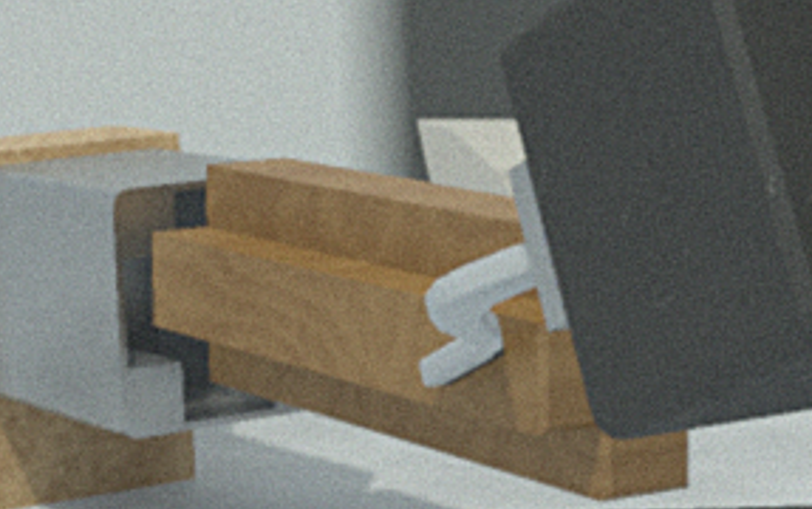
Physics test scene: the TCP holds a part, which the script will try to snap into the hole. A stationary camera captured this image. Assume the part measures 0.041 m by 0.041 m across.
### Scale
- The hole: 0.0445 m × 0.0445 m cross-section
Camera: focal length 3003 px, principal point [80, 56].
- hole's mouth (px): [225, 301]
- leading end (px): [244, 267]
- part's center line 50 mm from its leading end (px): [394, 304]
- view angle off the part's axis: 32.3°
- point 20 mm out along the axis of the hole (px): [282, 312]
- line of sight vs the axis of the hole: 32.7°
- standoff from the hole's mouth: 8.0 mm
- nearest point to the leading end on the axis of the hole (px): [247, 305]
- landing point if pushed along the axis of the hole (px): [222, 263]
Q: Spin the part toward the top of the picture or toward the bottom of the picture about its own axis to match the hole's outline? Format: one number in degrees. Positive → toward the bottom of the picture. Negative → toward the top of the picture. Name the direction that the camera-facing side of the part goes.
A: 1.0
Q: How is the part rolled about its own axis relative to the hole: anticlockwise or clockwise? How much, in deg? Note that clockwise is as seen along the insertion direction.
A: clockwise, 1.0°
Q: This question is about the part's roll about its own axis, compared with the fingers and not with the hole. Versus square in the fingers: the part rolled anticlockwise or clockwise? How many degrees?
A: clockwise, 2.4°
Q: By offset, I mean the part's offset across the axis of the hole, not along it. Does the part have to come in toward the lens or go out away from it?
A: out
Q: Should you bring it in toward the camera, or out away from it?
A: Out away from it
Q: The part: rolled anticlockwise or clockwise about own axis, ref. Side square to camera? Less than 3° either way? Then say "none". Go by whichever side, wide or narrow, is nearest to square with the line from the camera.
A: anticlockwise
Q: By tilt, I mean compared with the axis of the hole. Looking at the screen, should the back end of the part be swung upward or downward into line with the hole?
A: upward
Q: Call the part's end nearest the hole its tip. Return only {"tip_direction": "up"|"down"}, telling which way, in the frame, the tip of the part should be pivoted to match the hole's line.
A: {"tip_direction": "down"}
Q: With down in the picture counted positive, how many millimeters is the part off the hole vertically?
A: -6.9 mm
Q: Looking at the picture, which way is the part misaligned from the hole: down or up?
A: Up
